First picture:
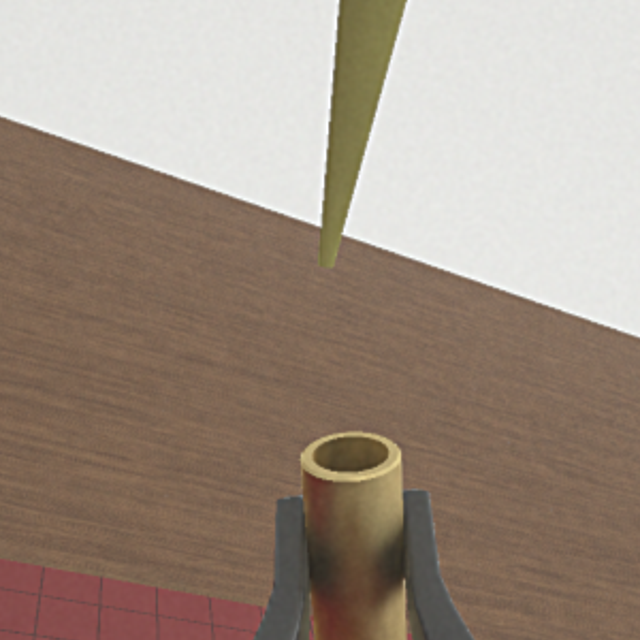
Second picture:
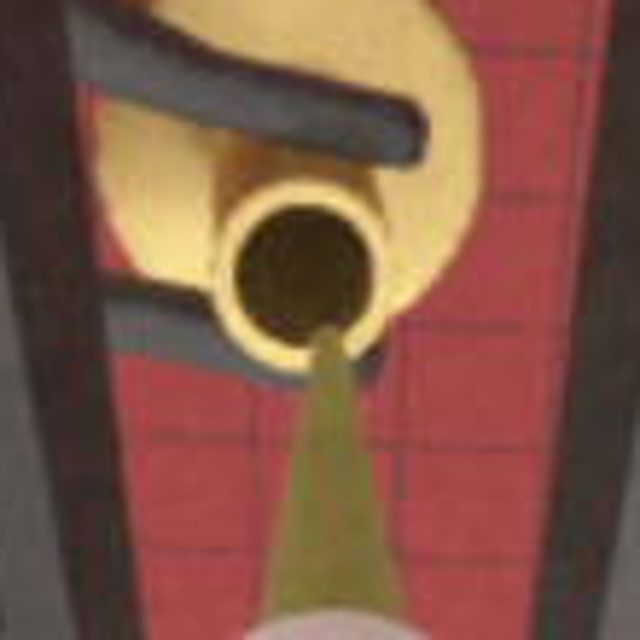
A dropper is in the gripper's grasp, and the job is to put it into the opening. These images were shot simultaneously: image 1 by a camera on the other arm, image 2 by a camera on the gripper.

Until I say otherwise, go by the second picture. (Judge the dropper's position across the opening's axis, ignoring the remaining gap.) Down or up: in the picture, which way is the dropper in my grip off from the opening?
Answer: up

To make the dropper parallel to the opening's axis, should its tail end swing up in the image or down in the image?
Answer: Up

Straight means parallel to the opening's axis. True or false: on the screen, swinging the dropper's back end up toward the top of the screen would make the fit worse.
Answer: False

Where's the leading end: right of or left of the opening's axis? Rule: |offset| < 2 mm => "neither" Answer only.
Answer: neither

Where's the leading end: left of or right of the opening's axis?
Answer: Right
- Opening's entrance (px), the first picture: (350, 453)
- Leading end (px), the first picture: (325, 265)
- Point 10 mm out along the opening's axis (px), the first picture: (347, 388)
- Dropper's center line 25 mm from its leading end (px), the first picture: (361, 62)
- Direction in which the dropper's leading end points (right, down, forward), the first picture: [-0.20, 0.89, 0.41]
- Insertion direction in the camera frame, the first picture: [0.03, 0.89, 0.45]
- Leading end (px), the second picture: (328, 338)
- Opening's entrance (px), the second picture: (304, 277)
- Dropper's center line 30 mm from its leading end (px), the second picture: (331, 572)
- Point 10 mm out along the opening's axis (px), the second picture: (307, 307)
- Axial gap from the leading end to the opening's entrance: 27.3 mm
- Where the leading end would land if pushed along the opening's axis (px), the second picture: (316, 252)
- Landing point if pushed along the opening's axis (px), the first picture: (336, 452)

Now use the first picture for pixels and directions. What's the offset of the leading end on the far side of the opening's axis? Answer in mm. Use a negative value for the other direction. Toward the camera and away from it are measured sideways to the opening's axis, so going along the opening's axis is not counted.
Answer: 0.6
